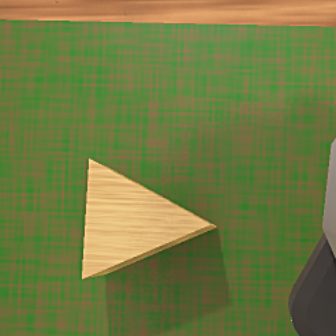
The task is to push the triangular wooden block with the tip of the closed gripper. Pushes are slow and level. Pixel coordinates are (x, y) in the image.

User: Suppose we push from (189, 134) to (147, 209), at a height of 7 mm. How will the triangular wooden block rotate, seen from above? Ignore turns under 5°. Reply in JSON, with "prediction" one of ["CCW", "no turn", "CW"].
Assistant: {"prediction": "no turn"}
